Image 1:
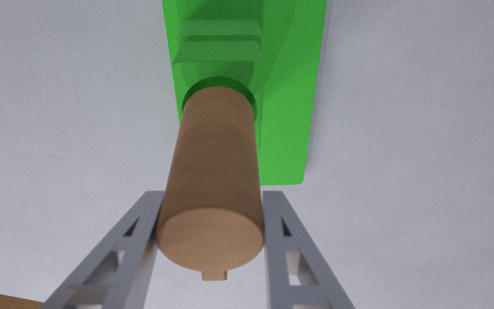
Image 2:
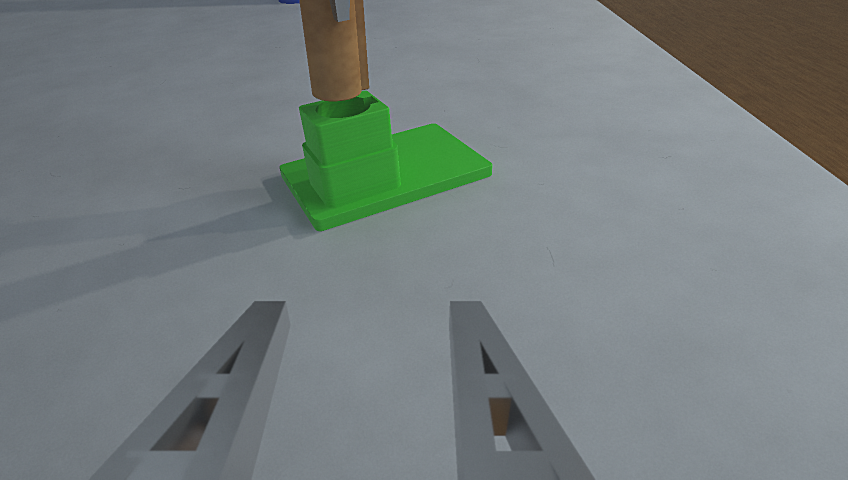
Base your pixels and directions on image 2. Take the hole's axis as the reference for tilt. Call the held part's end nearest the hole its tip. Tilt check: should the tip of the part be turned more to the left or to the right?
right
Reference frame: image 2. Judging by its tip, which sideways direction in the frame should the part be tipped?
Right
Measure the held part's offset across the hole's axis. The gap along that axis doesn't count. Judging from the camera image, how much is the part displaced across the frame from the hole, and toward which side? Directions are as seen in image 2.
1.7 mm toward the left
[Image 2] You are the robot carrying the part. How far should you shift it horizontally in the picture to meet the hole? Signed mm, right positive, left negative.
+1.7 mm
